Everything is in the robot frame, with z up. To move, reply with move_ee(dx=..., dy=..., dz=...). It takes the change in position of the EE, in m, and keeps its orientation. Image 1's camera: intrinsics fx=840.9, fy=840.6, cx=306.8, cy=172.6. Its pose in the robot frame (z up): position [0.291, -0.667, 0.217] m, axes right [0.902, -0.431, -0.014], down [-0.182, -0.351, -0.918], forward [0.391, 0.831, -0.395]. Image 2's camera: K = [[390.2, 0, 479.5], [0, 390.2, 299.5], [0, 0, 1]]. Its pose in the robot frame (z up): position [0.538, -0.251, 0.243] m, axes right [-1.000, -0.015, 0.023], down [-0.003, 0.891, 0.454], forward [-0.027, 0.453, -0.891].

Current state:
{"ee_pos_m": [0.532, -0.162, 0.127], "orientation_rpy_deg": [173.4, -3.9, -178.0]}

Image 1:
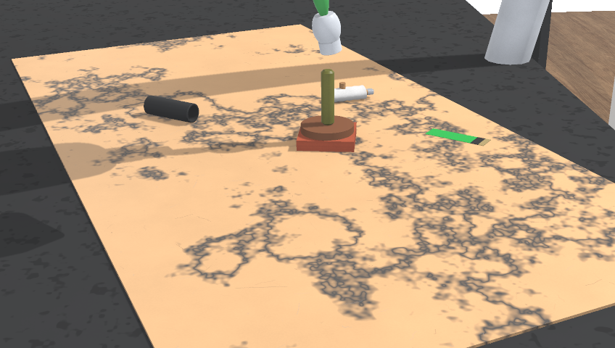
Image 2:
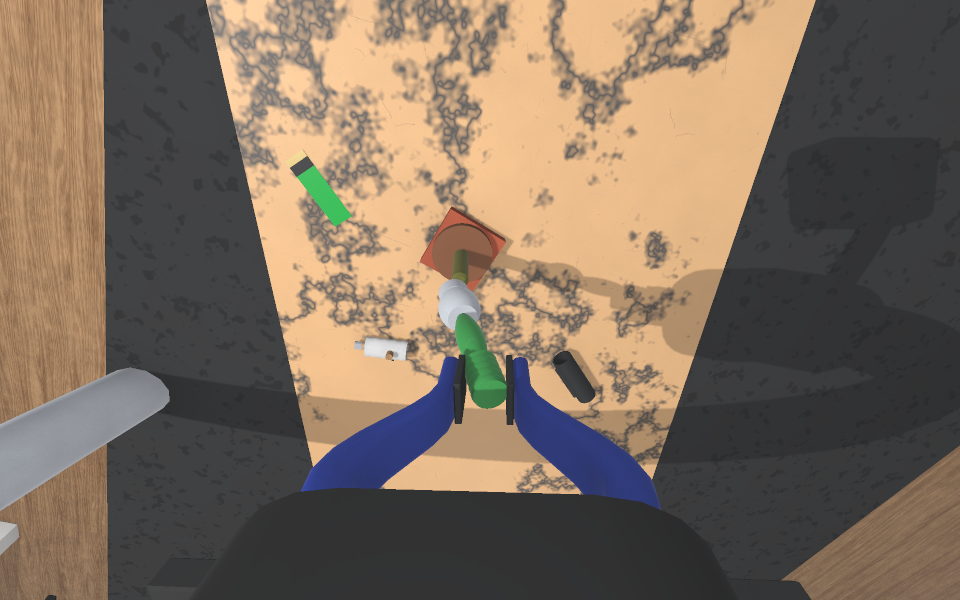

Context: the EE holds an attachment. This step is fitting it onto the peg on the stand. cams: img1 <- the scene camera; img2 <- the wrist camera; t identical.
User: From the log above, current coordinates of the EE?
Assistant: [0.532, -0.162, 0.127]
